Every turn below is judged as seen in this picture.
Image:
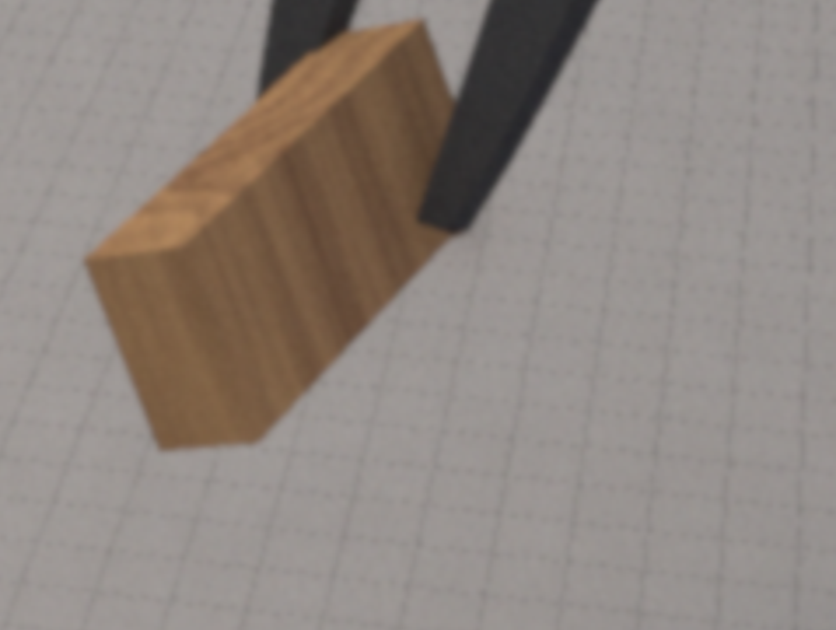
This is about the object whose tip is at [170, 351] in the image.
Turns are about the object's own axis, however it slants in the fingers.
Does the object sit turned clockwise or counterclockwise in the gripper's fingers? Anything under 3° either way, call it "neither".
Counterclockwise
